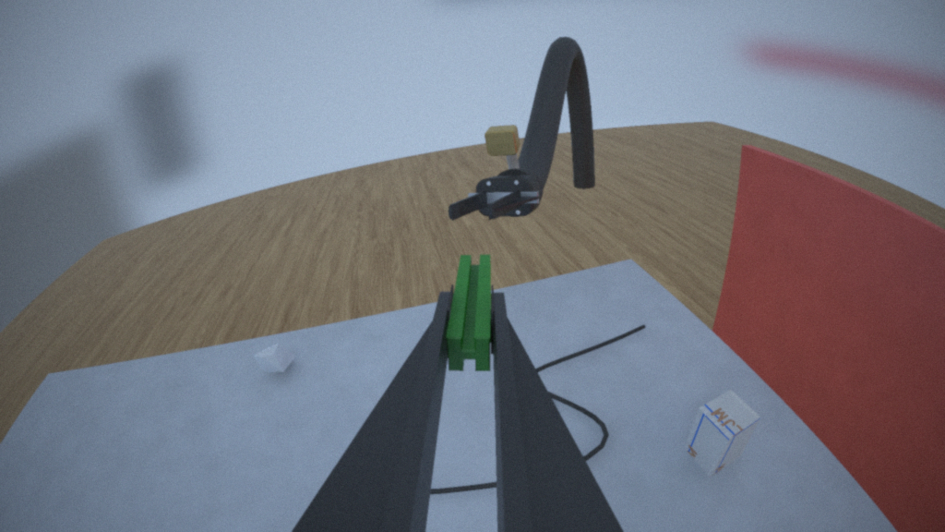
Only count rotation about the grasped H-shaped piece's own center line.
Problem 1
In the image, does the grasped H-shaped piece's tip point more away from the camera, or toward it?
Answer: away
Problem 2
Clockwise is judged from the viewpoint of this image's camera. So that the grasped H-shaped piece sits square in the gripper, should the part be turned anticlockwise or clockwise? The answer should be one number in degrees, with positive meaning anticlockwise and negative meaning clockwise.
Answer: -2
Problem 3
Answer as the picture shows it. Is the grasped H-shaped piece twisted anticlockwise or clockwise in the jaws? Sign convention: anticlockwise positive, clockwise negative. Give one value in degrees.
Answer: +2
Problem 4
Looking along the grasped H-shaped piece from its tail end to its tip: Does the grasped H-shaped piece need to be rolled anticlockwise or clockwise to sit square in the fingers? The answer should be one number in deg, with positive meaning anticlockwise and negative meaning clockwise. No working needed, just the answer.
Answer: -2
